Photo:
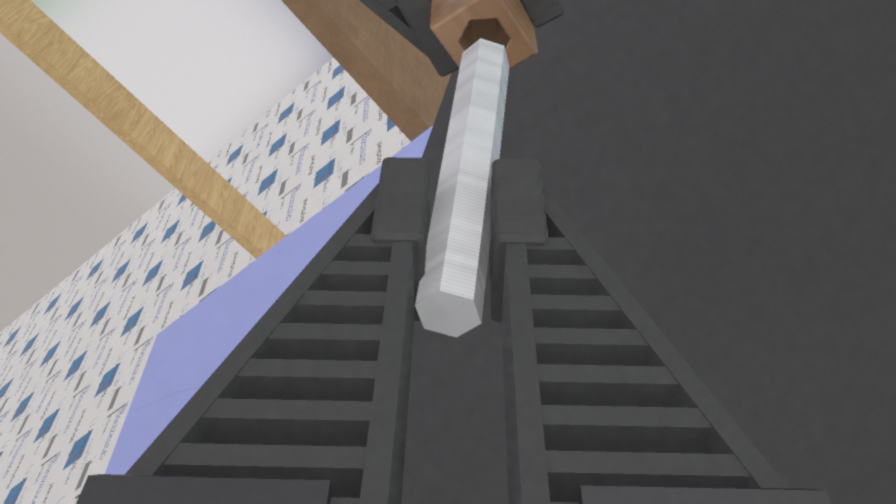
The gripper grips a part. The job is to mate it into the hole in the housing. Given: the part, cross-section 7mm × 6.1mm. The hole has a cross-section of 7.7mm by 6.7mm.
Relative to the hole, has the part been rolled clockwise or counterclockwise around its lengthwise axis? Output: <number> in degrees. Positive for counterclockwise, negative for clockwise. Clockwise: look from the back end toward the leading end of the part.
-20
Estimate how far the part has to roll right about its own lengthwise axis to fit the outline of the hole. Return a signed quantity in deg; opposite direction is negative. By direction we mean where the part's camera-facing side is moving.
-20
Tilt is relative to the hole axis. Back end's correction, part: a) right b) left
a
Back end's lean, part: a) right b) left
b
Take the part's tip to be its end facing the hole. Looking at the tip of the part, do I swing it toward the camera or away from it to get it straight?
Away
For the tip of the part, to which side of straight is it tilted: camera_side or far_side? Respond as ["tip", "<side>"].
["tip", "camera_side"]
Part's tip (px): (485, 60)
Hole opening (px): (484, 41)
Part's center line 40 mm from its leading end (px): (457, 250)
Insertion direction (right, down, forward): [0.01, -0.63, 0.78]
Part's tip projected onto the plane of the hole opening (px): (485, 42)
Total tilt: 7 deg
